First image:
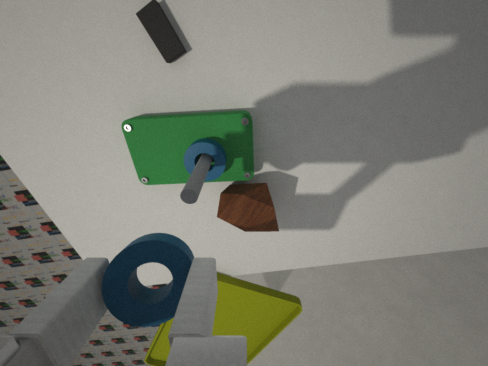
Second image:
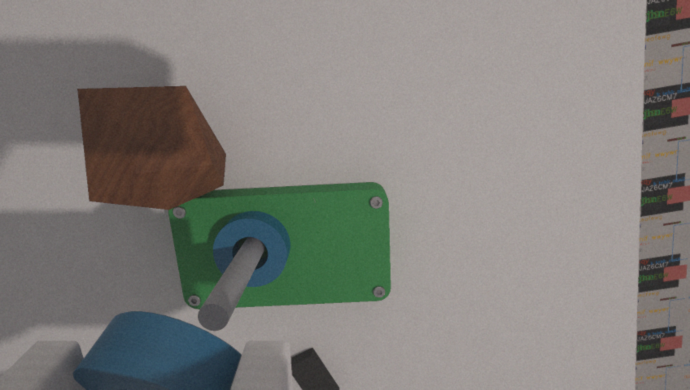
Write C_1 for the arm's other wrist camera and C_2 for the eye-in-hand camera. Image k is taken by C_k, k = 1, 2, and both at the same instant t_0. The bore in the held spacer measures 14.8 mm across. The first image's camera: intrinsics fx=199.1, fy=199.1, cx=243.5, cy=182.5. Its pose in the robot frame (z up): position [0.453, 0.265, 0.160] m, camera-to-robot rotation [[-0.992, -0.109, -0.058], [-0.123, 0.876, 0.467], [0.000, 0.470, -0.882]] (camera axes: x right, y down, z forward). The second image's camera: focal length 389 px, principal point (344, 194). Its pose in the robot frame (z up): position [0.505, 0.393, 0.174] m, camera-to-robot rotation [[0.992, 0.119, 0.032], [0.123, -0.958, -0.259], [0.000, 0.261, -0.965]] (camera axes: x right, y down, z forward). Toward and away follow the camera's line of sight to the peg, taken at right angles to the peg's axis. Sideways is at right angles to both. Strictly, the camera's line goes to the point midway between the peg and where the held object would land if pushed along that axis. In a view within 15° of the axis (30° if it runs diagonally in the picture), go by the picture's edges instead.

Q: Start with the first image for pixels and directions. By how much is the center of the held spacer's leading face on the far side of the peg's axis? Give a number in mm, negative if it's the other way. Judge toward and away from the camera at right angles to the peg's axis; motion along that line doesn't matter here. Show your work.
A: The first image: leading end at (156, 270), peg at (189, 196)
The second image: leading end at (184, 352), peg at (213, 317)
Let g be the gap along the axis, d the offset away from the first image's camera, and s the offset to the right in the first image
s ≈ 0.5 mm
In the first image it looks 32.0 mm out along the axis: 0.58 g + 0.82 d = 32.0
In the second image it looks 8.3 mm out along the axis: 0.6 g - 0.8 d + 0.05 s = 8.3
Solving: g = 33.9 mm, d = 15.1 mm
Final answer: 15.1
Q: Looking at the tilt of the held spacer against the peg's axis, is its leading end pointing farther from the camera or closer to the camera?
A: Farther
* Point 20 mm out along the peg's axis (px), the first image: (177, 221)
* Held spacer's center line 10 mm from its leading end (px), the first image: (151, 282)
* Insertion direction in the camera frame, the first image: [0.00, -0.47, 0.88]
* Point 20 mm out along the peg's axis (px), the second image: (186, 363)
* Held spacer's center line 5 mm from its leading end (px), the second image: (170, 377)
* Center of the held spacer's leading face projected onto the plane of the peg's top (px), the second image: (231, 275)
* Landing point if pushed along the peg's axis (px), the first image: (180, 217)
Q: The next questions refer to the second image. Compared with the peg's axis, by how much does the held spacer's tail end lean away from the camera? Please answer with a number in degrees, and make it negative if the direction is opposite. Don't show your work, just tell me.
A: 30
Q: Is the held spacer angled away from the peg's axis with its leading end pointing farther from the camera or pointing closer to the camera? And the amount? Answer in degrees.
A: Closer, 30°
